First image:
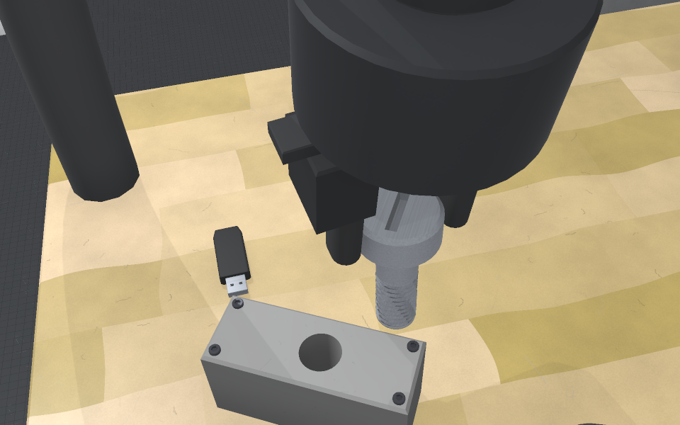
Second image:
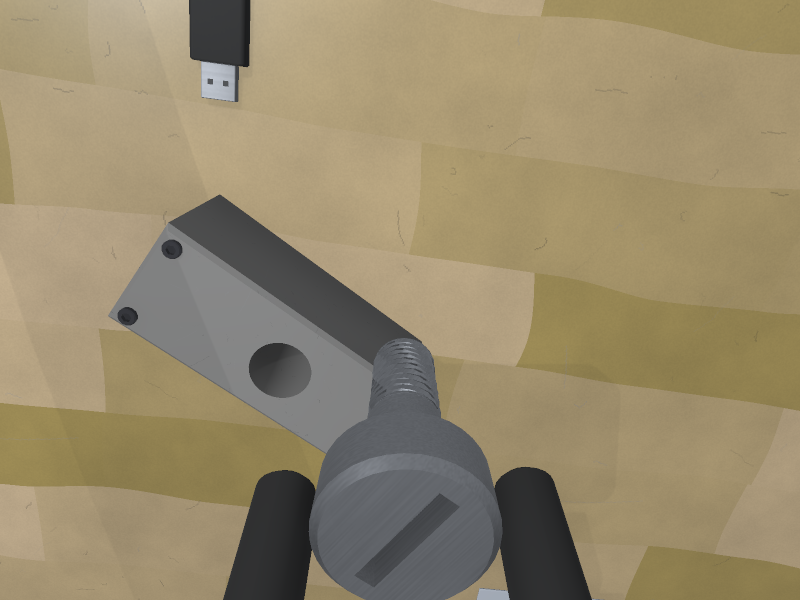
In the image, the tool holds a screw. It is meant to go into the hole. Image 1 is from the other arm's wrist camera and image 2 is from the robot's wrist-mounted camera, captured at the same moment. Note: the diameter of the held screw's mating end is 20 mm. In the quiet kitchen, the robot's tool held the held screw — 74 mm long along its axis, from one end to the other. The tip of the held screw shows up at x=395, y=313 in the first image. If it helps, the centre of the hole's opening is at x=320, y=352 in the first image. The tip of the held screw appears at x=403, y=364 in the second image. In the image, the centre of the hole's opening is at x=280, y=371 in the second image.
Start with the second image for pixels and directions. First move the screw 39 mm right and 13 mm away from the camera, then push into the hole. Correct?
Not yet. That move goes the wrong way. Move the screw 39 mm left and 13 mm away from the camera. Then push it straight in.
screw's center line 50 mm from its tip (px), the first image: x=397, y=247
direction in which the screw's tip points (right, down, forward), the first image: [0.04, 0.69, 0.72]
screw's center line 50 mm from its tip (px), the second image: x=404, y=461
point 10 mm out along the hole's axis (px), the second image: x=273, y=386
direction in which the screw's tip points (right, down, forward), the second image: [0.00, -0.35, 0.94]
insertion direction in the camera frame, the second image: [0.00, -0.36, 0.93]
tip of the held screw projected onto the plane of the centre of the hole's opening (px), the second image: x=403, y=359
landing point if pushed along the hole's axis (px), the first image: x=395, y=317

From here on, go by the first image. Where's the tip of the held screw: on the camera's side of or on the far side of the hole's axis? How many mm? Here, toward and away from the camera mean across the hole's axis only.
far side, 19 mm

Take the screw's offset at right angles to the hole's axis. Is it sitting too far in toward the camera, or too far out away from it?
Too far out away from it
